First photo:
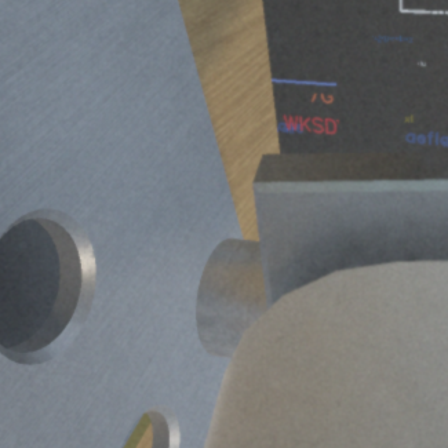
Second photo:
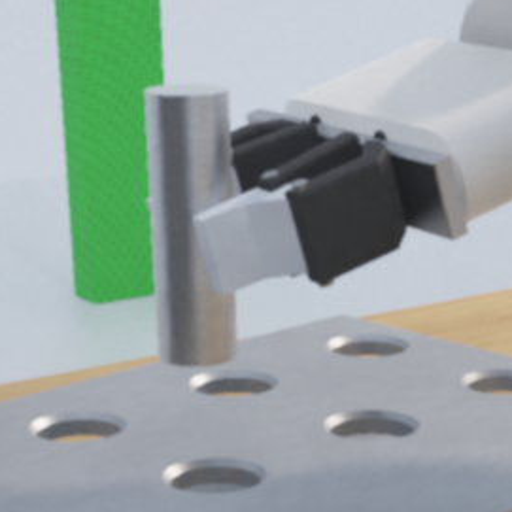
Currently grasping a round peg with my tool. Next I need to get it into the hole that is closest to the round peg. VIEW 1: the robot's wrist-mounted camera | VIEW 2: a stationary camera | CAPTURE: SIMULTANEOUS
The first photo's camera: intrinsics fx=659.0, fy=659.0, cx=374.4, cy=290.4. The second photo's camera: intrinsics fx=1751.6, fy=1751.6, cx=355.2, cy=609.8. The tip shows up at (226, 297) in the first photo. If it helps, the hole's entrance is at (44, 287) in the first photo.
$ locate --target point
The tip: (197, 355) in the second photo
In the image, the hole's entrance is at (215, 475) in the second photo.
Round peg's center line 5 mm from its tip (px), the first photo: (250, 300)
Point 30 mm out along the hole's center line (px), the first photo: (183, 309)
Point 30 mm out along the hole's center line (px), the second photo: (211, 375)
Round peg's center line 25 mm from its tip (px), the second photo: (194, 267)
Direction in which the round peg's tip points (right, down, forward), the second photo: [0.00, 0.91, 0.41]
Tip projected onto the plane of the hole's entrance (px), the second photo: (203, 478)
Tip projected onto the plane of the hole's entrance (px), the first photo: (58, 271)
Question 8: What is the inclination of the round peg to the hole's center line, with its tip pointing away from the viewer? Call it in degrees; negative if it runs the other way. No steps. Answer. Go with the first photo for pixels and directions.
0
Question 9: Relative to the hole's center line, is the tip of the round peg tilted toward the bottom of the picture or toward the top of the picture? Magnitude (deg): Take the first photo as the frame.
0°
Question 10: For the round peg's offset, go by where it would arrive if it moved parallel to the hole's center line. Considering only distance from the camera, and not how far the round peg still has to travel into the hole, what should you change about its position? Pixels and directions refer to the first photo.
Move it closer to the camera
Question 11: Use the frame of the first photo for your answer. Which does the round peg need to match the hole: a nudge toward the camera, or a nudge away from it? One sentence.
It needs a nudge toward the camera.
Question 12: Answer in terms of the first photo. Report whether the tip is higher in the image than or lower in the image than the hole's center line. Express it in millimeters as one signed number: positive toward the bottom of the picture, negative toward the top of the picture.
-3.4
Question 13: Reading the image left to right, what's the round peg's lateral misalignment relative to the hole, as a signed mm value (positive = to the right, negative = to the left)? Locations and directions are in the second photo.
-3.5 mm
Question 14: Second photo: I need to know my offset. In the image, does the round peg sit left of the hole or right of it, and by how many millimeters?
Left of it, 3.5 mm
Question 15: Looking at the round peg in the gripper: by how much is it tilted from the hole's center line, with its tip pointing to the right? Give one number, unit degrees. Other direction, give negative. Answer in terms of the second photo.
0
